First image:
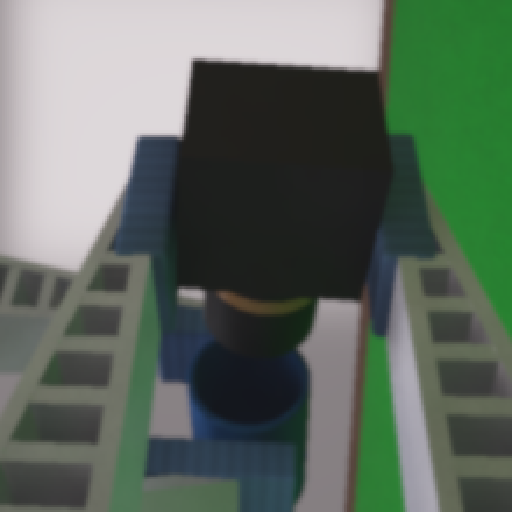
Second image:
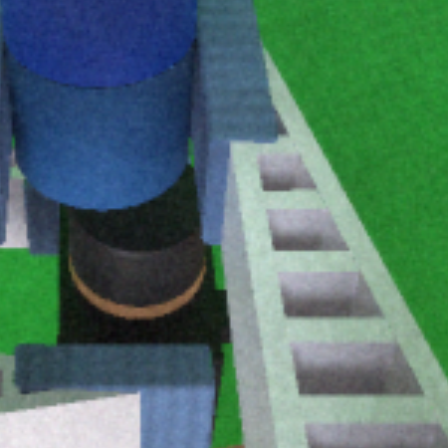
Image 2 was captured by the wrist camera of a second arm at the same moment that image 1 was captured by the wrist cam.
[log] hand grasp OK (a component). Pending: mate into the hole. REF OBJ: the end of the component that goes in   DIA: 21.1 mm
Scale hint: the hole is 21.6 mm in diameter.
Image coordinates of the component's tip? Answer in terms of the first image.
(258, 315)
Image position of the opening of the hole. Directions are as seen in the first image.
(248, 376)
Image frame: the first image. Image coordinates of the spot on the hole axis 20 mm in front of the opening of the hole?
(246, 309)
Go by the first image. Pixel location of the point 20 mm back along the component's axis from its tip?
(267, 242)
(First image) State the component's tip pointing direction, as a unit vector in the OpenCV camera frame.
[-0.03, 0.73, 0.68]
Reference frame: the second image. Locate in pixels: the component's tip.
(138, 195)
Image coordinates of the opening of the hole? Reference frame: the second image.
(101, 146)
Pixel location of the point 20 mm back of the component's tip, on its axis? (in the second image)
(136, 272)
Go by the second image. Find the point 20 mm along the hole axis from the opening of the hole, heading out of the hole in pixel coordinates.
(103, 241)
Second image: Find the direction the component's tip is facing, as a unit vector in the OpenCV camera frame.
[-0.07, -0.71, -0.70]
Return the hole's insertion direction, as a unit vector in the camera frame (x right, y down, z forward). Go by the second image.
[-0.07, -0.77, -0.63]
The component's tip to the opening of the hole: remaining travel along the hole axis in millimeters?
12.1 mm
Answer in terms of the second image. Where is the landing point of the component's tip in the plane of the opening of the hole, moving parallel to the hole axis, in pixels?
(138, 136)
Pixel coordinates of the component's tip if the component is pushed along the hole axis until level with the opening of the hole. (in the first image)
(258, 355)
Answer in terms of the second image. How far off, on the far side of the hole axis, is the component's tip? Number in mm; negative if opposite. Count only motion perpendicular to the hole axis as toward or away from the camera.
+2.1
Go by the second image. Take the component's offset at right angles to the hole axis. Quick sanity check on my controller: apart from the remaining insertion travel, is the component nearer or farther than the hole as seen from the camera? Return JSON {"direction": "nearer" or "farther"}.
{"direction": "farther"}
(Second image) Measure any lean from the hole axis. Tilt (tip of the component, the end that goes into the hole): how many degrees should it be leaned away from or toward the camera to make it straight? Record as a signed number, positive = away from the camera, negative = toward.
5°
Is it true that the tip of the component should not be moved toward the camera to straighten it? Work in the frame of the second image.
Yes
